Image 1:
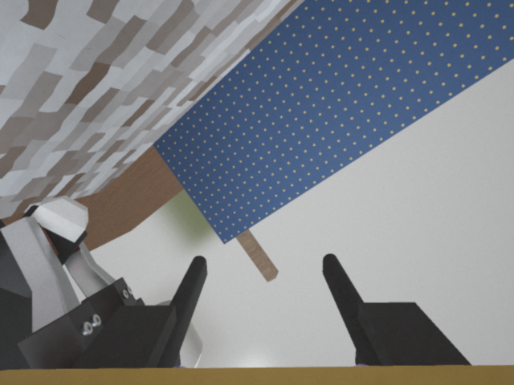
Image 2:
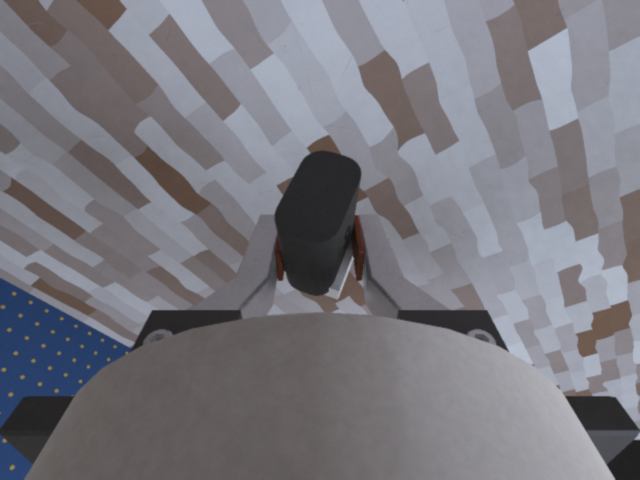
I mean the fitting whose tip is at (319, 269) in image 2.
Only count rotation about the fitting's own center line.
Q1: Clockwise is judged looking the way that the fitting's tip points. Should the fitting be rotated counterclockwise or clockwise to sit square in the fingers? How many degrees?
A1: Counterclockwise, 21°

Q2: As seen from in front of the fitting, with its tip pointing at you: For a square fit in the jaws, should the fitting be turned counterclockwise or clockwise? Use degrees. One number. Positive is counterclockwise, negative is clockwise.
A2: -21

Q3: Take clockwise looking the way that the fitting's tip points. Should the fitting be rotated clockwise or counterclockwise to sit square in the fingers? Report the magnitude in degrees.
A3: Counterclockwise, 21°

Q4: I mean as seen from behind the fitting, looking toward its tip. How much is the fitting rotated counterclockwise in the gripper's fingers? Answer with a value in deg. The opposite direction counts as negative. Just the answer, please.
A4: -21
